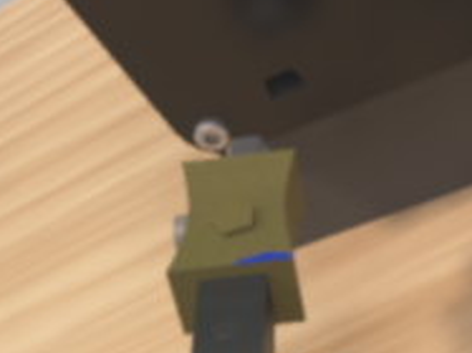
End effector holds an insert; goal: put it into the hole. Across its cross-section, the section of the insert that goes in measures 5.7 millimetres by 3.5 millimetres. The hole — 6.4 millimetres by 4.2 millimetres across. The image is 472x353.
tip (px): (247, 146)
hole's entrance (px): (284, 84)
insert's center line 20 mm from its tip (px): (241, 237)
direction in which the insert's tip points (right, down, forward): [-0.04, -0.62, 0.79]
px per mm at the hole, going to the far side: 5.2
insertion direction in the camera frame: [0.02, -0.69, 0.72]
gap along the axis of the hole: 14.4 mm
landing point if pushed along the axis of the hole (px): (255, 84)
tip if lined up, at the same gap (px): (277, 146)
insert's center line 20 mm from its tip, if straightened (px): (233, 248)

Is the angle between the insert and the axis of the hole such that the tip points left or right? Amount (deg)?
2.5° left

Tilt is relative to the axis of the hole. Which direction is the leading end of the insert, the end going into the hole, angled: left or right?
left

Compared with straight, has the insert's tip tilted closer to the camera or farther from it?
Farther from the camera.

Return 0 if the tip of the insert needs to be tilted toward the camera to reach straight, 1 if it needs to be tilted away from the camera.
0

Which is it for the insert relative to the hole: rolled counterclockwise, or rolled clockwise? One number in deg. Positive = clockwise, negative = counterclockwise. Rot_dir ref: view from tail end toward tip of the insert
+21.5

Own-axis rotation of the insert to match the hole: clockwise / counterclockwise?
counterclockwise
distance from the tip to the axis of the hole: 4.3 mm
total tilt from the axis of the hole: 6.7°
